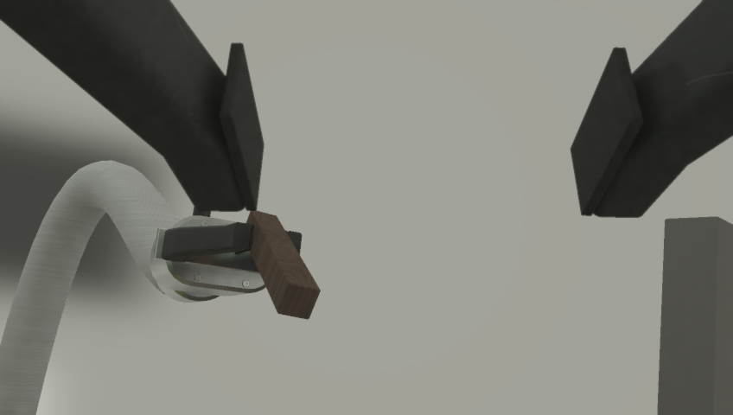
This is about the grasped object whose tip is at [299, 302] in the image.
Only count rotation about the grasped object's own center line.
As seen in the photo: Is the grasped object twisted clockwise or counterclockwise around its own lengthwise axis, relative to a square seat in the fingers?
clockwise
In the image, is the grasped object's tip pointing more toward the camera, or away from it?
toward
